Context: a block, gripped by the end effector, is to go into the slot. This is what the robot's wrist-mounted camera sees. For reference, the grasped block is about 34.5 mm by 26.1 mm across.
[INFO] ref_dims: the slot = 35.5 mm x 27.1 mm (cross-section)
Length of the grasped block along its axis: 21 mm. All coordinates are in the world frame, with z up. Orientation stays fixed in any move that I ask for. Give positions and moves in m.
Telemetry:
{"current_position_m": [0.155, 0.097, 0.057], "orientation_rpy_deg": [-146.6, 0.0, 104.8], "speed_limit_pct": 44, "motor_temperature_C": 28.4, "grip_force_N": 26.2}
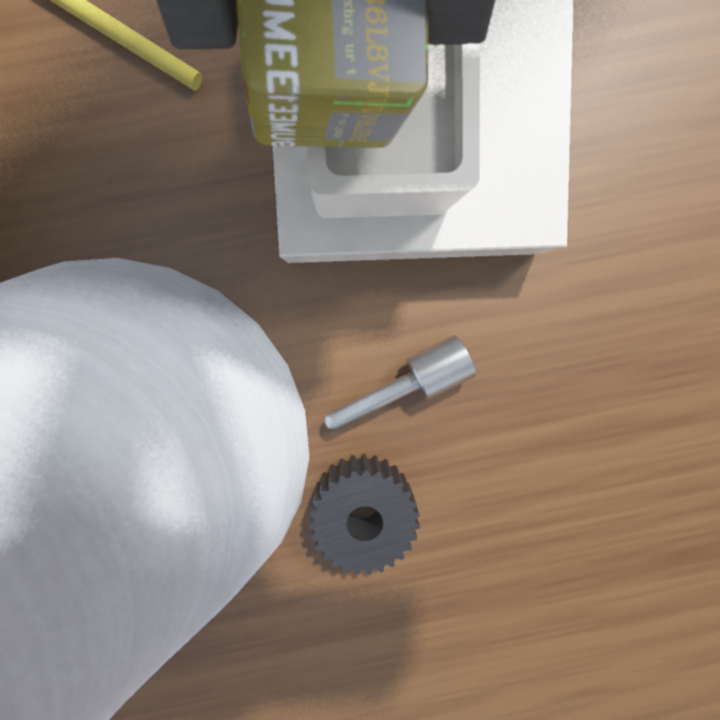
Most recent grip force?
26.2 N
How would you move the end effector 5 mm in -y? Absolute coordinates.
[0.155, 0.092, 0.057]
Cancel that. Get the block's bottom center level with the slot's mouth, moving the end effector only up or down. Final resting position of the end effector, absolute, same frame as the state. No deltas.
[0.155, 0.097, 0.054]
